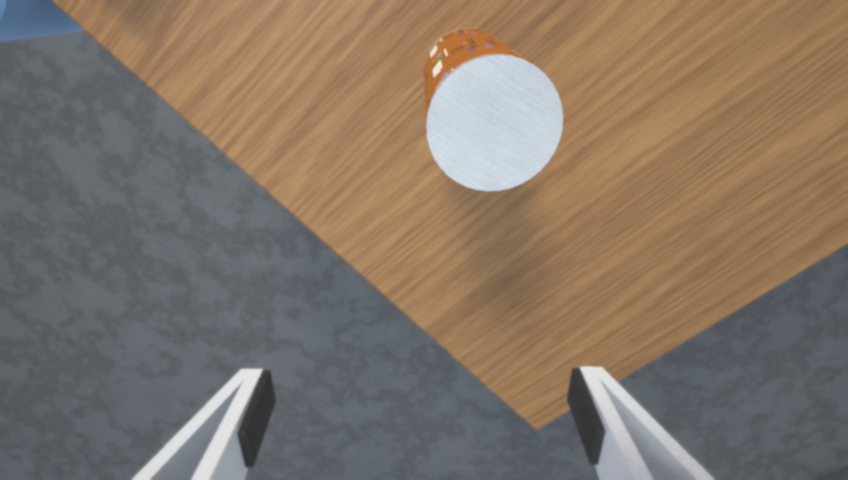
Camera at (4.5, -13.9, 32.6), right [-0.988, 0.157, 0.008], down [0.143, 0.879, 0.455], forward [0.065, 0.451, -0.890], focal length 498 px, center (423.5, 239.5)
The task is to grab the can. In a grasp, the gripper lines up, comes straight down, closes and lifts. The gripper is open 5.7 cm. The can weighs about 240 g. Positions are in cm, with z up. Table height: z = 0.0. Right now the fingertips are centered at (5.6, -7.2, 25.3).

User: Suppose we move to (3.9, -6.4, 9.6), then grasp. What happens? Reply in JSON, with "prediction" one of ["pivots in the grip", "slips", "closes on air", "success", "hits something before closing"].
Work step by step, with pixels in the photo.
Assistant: Open fingertips: (398, 157) and (517, 157)
Their height above the table: 9.6 cm
Way in: a finger hits the can at (537, 172).
Answer: {"prediction": "hits something before closing"}

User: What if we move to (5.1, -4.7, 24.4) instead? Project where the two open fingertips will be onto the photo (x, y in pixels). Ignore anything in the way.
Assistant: (334, 433) and (580, 431)

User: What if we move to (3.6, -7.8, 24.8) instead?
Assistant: (372, 328) and (665, 327)

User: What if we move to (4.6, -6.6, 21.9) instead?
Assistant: (350, 302) and (571, 301)

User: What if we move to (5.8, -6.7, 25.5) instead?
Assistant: (269, 409) and (561, 408)
